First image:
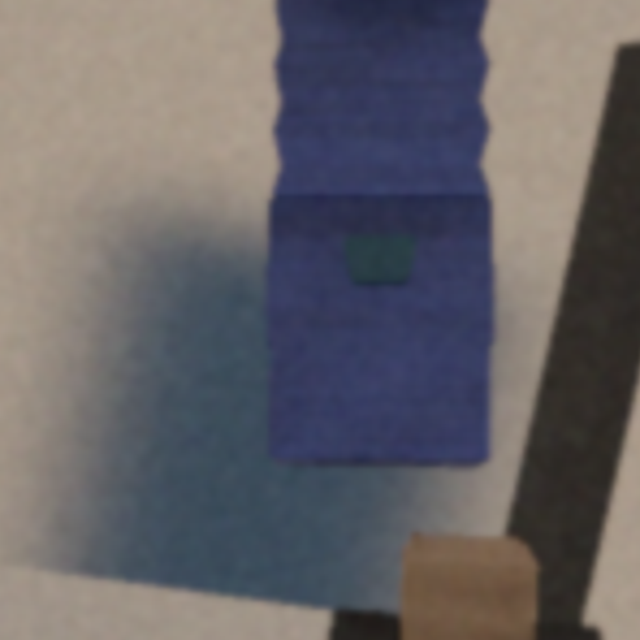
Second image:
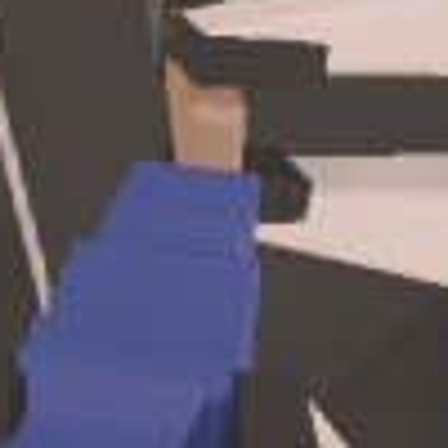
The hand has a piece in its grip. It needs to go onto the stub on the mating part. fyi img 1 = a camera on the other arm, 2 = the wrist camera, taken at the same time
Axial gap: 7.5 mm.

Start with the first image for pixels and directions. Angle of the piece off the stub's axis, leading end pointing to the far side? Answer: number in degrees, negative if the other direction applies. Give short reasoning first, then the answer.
If it were straight, the piece would be seen about 82° from end-on
It's seen about 93° from end-on
Its rear end leans 93 - 82 = 11° to the far side, so its leading end points to the near side
Final answer: -11
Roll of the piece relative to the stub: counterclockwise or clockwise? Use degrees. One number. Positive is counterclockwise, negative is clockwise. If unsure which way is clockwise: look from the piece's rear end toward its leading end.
1
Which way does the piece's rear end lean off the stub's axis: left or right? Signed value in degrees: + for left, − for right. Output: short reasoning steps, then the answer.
Leading end at [377, 463]
50 mm back along its center line: [379, 33]
If it were straight, that would be at [394, 13]
The difference has a component of 16.4 px left
At about 8.85 px/mm, that's 16.4 / 8.85 = 1.9 mm
Its rear end leans asin(1.9 / 50) = 2° that way, so its leading end points right
Final answer: 2
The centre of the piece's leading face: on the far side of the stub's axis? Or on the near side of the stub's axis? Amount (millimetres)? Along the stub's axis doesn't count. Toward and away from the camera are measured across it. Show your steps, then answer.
The first image: leading end at [377, 463], stub at [468, 539]
The second image: leading end at [191, 243], stub at [214, 158]
Let g be the gap along the axis, d the offset away from the first image's camera, and s the offset to the right in the first image
s ≈ -10.4 mm
In the first image it looks 7.8 mm out along the axis: 0.98 g + 0.19 d + 0.01 s = 7.8
In the second image it looks -5.5 mm across the axis (right is positive): -0.96 d + 0.29 s = -5.5
Solving: g = 7.6 mm, d = 2.6 mm
Final answer: 2.6 mm to the far side
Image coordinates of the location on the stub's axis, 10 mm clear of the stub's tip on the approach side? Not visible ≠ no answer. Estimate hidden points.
[472, 448]
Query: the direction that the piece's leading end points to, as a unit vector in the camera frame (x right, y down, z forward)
[-0.02, 0.99, -0.13]
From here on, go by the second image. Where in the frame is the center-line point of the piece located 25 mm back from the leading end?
[164, 324]
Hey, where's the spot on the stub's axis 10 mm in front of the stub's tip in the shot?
[219, 183]
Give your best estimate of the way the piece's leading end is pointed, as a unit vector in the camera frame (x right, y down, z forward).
[0.31, -0.32, 0.90]
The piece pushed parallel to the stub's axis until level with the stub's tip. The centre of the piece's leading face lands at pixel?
[188, 222]
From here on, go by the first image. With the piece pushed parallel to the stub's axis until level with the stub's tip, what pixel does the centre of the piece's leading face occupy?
[375, 529]
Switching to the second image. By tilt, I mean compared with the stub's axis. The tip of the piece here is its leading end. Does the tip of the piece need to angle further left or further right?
Further left
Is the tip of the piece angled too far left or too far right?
Too far right
